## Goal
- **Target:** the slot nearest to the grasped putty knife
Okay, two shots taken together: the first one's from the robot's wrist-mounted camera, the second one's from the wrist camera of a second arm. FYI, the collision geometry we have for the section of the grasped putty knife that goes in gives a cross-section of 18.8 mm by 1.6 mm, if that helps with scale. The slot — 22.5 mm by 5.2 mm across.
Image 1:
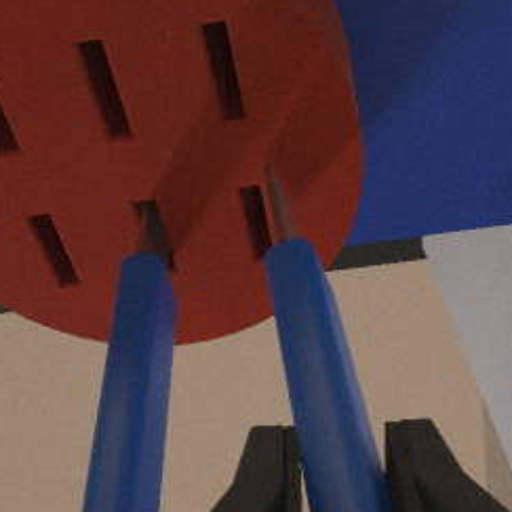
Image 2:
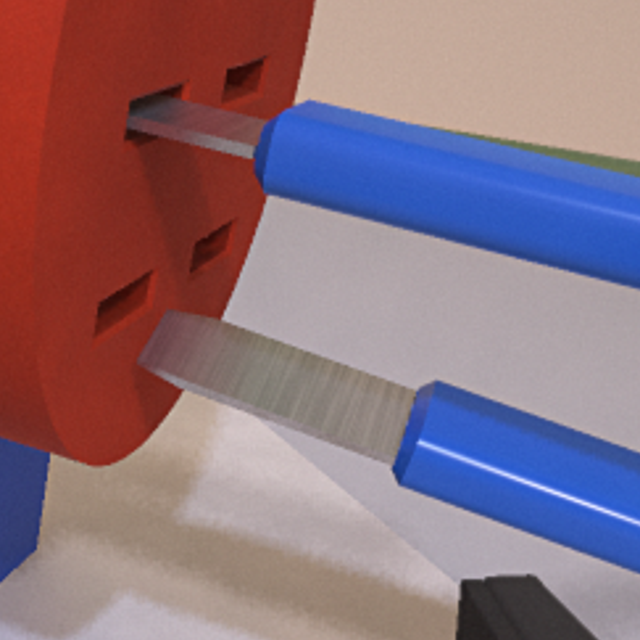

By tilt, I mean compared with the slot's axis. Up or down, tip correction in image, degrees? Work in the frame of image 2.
Down 3.8°
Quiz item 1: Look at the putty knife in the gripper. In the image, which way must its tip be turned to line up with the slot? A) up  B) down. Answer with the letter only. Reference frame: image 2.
B
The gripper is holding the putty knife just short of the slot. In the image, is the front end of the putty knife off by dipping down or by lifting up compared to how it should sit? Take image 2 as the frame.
up
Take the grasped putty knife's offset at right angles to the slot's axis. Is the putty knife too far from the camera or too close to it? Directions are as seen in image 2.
Too far from the camera, by 13.5 mm.
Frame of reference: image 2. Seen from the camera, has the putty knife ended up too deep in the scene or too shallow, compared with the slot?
Too deep
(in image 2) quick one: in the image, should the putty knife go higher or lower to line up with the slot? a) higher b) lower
a
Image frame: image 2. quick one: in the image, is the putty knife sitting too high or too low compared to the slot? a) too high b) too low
b
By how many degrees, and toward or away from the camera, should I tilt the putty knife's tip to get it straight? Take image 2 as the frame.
8.4 degrees, away from the camera.
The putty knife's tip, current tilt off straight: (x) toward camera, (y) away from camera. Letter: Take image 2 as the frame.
x
